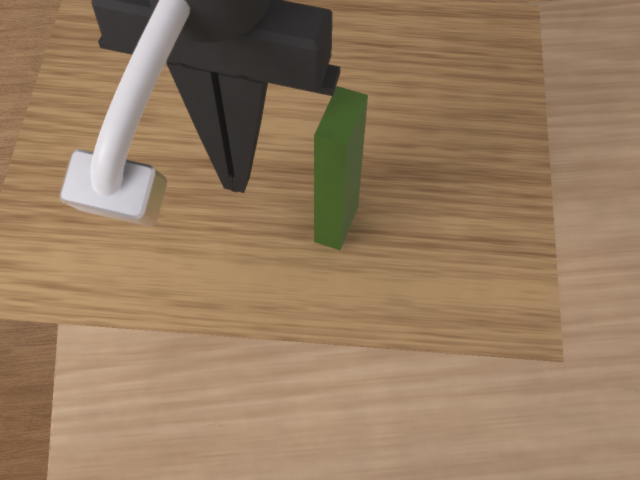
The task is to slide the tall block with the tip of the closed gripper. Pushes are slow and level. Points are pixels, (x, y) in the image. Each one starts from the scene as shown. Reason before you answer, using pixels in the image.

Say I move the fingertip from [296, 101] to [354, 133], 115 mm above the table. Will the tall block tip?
Center of mass: [338, 174]
The push is 115 mm up, and the edge of the base is 12 mm past the center of mass.
Tipping takes table friction over about 0.1, and most tables have more.
Answer: Yes.

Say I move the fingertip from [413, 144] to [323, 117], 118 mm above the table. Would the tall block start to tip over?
Center of mass: [338, 174]
The push is 118 mm up, and the edge of the base is 10 mm past the center of mass.
Tipping takes table friction over about 0.1, and most tables have more.
Answer: Yes
